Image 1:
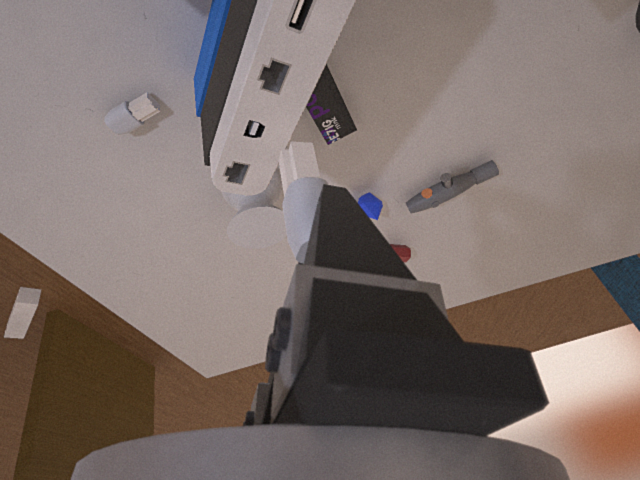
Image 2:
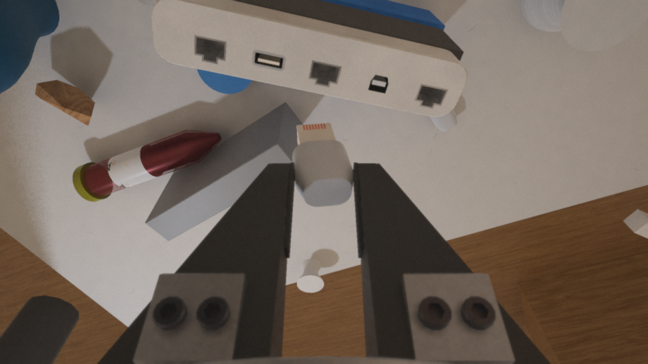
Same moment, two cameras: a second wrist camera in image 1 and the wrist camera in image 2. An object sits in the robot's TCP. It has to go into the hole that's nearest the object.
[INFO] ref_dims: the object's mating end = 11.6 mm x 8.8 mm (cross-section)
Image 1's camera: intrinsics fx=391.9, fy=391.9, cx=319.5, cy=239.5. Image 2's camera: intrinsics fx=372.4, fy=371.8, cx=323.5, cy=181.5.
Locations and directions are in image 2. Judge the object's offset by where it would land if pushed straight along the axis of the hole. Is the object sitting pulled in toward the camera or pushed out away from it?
Pushed out away from the camera, 2 mm.
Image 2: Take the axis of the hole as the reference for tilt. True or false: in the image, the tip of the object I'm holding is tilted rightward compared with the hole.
False
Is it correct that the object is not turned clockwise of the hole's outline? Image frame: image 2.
Yes
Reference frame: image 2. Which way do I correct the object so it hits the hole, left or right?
right
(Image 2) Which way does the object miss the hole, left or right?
left
